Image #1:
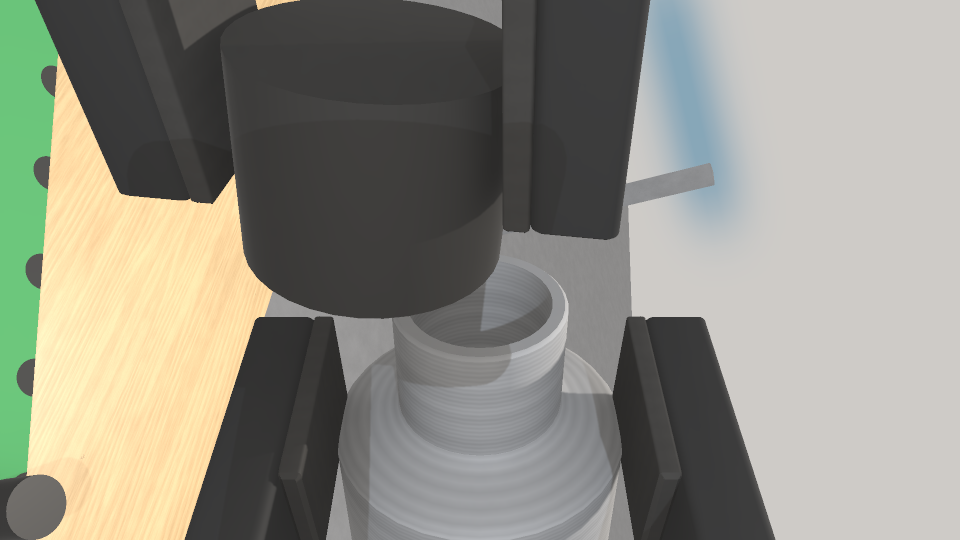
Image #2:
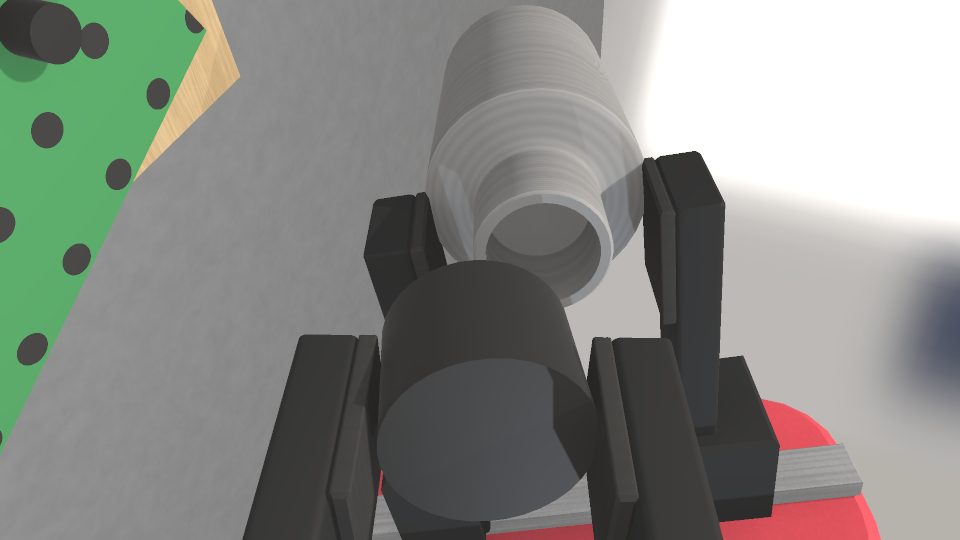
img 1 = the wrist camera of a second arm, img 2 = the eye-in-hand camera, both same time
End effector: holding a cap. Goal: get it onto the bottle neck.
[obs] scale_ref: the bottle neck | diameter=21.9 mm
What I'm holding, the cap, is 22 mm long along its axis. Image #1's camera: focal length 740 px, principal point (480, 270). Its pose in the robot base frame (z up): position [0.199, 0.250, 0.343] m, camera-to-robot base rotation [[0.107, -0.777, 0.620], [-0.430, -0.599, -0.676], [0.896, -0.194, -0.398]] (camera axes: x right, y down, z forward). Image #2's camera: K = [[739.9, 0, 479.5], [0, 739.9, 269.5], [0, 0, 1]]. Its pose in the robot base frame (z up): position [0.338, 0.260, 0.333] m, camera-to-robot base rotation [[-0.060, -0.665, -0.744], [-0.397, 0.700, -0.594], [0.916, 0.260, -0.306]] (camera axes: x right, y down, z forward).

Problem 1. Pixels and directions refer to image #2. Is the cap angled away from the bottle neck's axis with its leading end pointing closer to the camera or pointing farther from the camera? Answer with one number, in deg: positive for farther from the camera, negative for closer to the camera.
-0.7
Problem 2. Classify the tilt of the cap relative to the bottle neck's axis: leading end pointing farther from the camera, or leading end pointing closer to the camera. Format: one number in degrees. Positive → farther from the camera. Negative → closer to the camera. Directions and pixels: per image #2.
-0.7
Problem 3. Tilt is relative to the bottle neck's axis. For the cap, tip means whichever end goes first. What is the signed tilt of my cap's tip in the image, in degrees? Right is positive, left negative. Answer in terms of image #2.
-5.5°
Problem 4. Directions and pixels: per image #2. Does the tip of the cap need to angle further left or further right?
Further right
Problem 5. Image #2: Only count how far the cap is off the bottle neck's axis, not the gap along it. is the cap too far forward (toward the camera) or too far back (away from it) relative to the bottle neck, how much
too far back, 6 mm
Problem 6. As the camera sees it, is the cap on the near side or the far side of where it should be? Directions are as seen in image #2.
the far side
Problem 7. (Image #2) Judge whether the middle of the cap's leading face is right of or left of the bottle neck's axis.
left
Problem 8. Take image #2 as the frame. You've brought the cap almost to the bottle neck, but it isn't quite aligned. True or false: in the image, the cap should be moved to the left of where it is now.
False
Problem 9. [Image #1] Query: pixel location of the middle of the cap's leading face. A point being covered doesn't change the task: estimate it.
(374, 239)
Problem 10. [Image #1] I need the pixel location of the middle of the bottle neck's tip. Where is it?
(479, 300)
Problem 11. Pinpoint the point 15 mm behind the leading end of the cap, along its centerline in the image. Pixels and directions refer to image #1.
(376, 110)
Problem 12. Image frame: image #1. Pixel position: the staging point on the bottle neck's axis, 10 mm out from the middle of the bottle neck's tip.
(479, 231)
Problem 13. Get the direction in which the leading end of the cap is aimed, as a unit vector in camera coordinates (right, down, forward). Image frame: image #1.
[-0.09, 0.81, 0.59]
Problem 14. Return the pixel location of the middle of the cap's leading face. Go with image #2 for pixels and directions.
(475, 338)
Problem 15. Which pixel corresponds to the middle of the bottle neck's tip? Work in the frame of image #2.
(543, 254)
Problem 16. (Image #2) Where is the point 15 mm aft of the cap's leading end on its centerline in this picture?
(484, 408)
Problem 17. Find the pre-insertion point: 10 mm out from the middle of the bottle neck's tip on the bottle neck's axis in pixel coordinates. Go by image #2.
(547, 290)
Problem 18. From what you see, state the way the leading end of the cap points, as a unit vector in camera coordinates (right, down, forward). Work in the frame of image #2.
[-0.08, -0.53, 0.84]
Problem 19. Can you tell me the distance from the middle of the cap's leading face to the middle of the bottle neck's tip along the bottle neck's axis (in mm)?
12
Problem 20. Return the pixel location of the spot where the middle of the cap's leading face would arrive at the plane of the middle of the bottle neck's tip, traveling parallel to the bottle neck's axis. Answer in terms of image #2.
(476, 292)
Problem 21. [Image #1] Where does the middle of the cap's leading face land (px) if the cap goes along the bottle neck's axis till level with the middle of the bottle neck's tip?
(383, 327)
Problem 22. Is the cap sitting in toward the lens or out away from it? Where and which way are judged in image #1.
in
